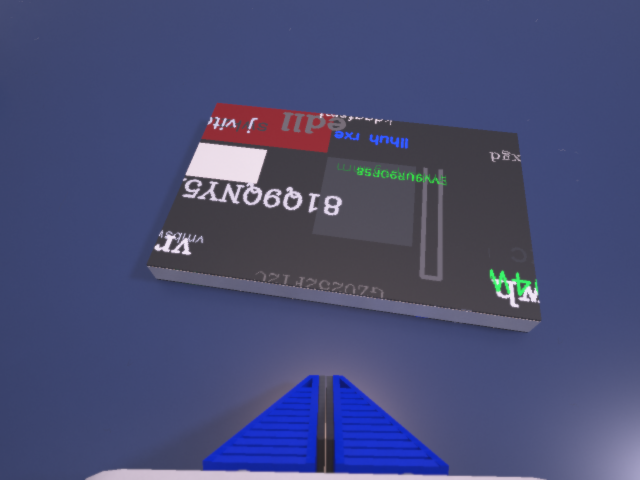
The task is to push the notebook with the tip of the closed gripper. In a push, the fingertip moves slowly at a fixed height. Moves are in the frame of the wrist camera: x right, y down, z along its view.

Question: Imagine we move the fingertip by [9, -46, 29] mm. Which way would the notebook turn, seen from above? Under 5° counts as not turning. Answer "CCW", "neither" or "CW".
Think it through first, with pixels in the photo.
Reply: The push goes from [325, 391] to [346, 248].
In the photo, it goes mostly up.
The center of mass is at [349, 201].
The push's line passes through the center of mass.
Pushing up, through the center of mass, slides it with almost no turn.
Answer: neither

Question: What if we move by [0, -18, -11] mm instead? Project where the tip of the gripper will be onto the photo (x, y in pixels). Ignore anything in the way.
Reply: [326, 344]

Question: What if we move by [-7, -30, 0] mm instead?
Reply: [303, 299]
